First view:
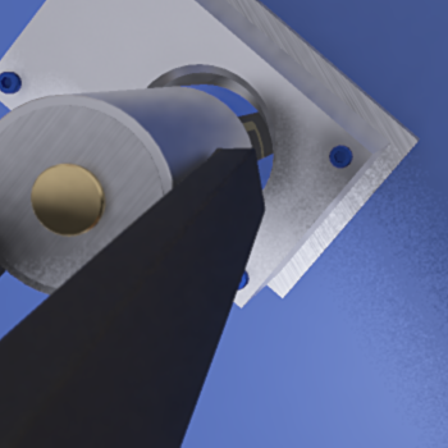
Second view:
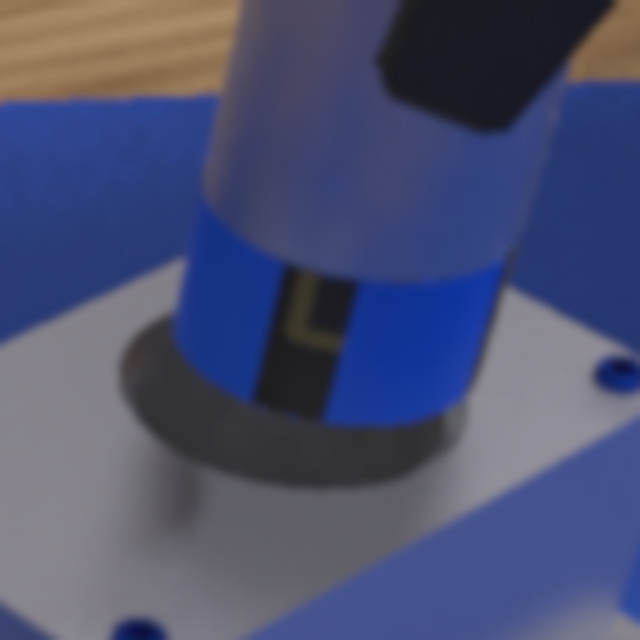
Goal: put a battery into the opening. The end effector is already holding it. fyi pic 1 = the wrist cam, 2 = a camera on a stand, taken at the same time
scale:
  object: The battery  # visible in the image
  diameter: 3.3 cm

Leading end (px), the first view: (206, 152)
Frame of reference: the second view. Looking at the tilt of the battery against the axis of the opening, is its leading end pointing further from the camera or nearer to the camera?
Nearer
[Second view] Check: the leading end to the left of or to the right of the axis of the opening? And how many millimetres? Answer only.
2.4 mm right
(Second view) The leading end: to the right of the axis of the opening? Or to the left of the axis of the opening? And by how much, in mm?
2.4 mm right
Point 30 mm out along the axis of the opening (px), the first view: (144, 151)
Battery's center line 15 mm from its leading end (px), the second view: (357, 217)
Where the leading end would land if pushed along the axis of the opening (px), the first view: (212, 150)
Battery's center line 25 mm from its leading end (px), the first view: (164, 166)
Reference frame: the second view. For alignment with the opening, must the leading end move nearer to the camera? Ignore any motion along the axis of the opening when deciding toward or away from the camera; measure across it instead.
Yes
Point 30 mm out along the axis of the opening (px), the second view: (348, 134)
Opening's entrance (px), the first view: (201, 140)
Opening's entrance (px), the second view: (292, 388)
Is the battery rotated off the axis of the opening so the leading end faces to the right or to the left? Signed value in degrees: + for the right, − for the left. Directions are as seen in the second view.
-1
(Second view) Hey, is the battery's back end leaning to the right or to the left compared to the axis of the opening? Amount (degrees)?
1 deg right
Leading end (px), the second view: (325, 344)
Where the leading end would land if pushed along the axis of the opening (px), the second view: (317, 376)
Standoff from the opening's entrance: 4.0 mm
